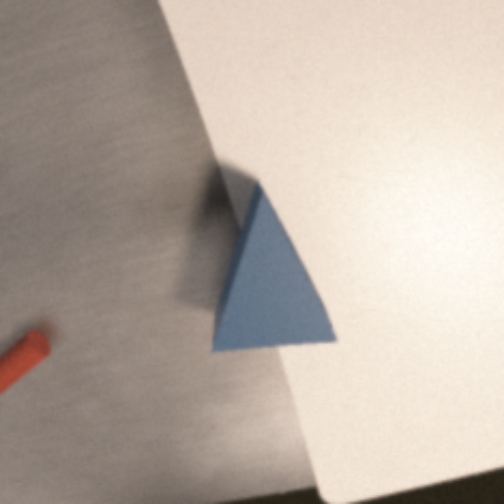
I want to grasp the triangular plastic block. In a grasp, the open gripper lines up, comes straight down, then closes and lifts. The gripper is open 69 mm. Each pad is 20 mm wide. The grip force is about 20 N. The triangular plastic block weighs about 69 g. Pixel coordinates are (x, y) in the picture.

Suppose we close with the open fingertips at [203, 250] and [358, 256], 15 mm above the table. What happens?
It's held firmly, and lifts cleanly.
